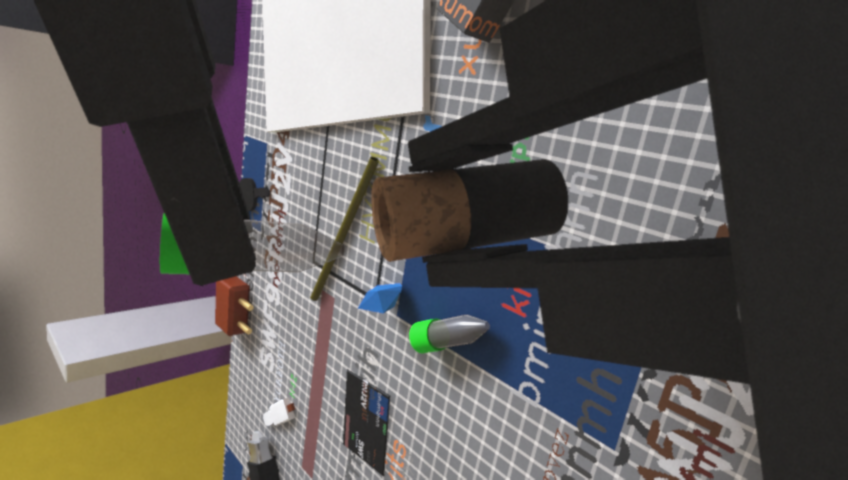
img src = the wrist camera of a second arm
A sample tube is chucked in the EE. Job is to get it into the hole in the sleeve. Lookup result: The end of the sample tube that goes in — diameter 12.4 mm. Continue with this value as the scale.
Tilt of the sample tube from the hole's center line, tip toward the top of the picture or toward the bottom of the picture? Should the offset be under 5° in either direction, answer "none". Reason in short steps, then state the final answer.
Tip at (342, 250)
30 mm back along its center line: (220, 244)
If it were straight, that would be at (221, 269)
The difference has a component of 25.3 px toward the top of the picture
At about 4.13 px/mm, that's 25.3 / 4.13 = 6.1 mm
Its back end leans asin(6.1 / 30) = 12° that way, so its tip points toward the bottom of the picture
Answer: down
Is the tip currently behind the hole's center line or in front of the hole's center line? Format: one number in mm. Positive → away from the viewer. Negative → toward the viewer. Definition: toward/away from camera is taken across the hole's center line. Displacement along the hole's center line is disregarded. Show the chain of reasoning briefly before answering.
Tip at (342, 250), hole at (381, 220)
Gap along the axis ≈ 9.2 mm
Pushed straight in, it lands at (376, 245)
Its miss has a component of 8.7 px away from the viewer
Scale that way ≈ 0.86 px/mm
Offset = 8.7 / 0.86 = 10.1 mm
Answer: 10.1
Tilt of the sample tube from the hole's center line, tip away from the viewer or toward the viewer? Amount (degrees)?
away, 6°
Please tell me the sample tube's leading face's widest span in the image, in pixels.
12 px
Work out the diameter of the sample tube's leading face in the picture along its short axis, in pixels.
3 px
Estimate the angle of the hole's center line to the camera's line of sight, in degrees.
77°
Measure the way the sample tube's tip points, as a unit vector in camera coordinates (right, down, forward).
[0.92, 0.06, 0.40]
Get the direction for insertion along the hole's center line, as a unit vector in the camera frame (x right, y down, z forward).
[0.94, -0.15, 0.31]
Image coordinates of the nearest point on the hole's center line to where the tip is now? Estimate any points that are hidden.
(345, 225)
